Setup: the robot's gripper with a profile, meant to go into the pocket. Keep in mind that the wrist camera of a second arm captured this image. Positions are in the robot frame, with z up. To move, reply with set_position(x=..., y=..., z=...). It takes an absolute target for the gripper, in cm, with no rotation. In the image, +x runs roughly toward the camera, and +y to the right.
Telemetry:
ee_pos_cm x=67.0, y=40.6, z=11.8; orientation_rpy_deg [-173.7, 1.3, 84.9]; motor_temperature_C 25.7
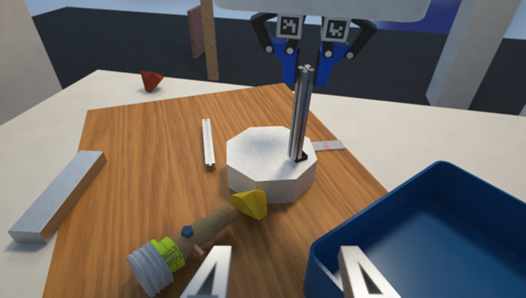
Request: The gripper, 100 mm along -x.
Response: set_position(x=57.0, y=40.6, z=11.8)
